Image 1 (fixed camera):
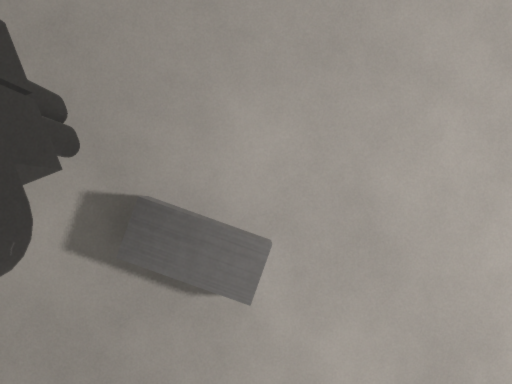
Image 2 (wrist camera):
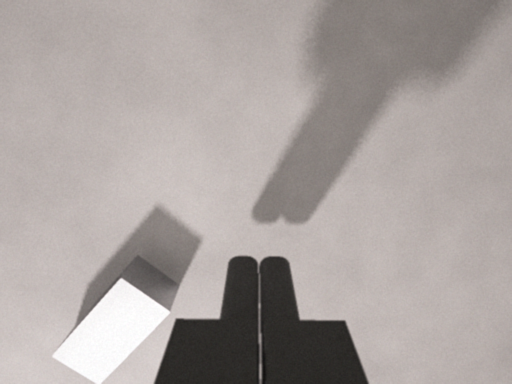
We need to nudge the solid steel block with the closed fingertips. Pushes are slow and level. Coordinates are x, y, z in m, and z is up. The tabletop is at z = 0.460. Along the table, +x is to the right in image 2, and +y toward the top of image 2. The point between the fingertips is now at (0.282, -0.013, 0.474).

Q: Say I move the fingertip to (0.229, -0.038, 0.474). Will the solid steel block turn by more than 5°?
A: No
